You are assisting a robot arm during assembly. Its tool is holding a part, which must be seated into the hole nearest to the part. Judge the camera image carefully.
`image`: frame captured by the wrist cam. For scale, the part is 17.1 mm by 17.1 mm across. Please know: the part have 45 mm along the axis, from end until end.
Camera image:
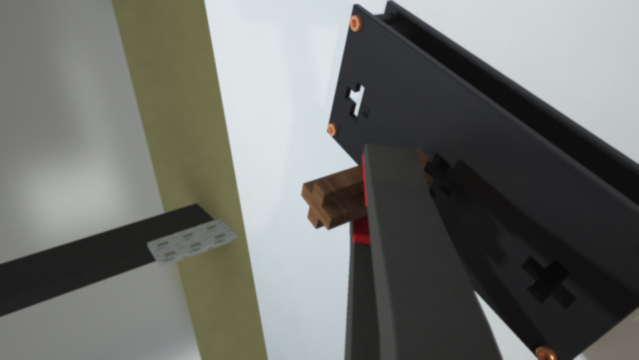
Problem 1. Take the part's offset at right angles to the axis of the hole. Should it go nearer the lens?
Yes
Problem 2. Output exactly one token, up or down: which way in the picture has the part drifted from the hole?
up
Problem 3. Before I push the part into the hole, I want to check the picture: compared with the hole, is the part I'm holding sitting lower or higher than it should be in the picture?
higher
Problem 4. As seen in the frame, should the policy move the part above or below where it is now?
Below
